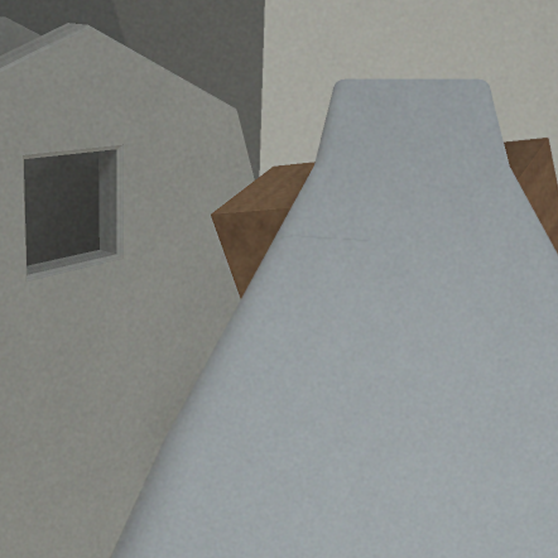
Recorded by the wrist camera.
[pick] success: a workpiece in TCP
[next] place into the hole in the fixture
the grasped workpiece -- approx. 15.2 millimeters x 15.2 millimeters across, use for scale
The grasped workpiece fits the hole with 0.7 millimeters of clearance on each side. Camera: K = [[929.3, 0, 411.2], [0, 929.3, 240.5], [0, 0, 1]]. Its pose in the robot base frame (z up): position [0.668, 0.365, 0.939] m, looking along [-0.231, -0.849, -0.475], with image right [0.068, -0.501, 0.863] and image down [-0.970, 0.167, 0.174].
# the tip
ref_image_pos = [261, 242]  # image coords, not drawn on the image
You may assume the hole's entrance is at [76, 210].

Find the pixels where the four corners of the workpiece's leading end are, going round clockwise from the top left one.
[210, 214], [273, 166], [305, 266], [249, 322]

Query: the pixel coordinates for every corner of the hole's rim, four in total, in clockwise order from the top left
[27, 160], [119, 149], [120, 254], [30, 276]

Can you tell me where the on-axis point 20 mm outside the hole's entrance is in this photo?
[177, 233]

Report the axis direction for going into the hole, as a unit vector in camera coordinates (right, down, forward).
[-0.86, -0.17, 0.47]

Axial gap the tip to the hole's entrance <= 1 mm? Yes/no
No

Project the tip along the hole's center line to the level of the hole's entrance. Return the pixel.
[82, 202]

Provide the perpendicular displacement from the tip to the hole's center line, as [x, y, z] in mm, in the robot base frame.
[-1.0, 1.1, 0.0]

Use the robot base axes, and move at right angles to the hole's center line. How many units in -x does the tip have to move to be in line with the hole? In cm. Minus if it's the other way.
0.1

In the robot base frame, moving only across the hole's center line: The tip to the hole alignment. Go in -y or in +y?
+y

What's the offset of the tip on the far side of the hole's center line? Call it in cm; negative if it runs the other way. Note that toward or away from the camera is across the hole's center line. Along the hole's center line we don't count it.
0.1

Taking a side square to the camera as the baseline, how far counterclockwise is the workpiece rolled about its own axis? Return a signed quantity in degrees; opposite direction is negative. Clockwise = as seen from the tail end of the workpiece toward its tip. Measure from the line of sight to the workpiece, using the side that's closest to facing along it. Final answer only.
24.6

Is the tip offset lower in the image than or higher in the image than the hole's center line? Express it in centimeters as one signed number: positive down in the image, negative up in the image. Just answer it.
-0.1

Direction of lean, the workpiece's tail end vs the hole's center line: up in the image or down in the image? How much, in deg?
Up, 13.1°

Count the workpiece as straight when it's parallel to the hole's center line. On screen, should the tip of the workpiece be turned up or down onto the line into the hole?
up

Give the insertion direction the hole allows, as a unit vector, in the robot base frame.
[0.00, 0.00, -1.00]

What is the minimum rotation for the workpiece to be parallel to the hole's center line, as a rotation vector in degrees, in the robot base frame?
[-5, -12, 0]

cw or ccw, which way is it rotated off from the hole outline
ccw

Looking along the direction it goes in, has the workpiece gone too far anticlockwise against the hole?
Yes
